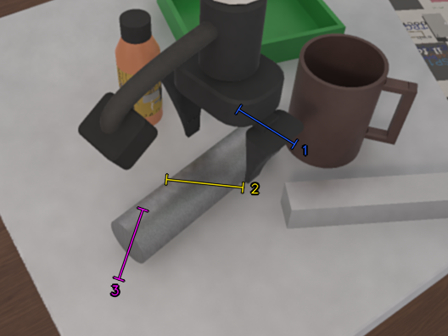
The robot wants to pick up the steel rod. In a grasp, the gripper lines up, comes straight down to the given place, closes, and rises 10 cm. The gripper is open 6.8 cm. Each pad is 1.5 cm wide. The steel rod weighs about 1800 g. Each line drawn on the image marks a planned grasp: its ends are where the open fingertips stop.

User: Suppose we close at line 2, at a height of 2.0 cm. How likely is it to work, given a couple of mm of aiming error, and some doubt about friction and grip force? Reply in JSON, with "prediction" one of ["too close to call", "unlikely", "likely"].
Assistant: {"prediction": "unlikely"}
